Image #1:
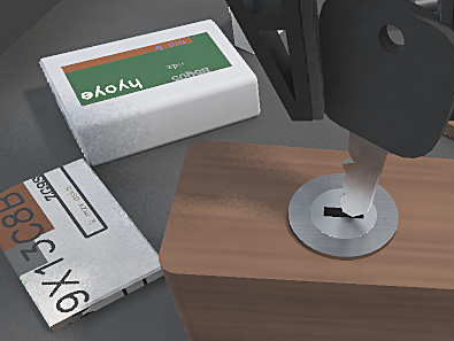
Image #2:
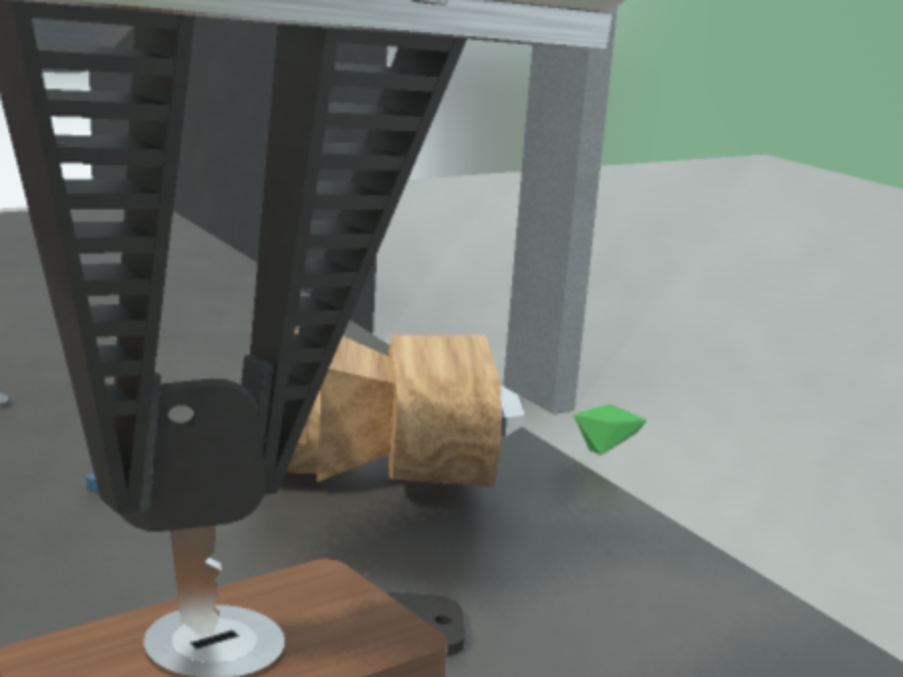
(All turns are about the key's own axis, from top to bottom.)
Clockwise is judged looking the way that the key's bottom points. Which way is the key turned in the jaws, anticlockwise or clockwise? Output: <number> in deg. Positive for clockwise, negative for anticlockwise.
+26.9
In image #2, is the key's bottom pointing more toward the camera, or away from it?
away
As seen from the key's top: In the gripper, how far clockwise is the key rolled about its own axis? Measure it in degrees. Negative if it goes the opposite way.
+26.9
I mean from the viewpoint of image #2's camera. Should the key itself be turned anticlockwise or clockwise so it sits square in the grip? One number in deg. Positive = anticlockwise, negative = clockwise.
+26.9
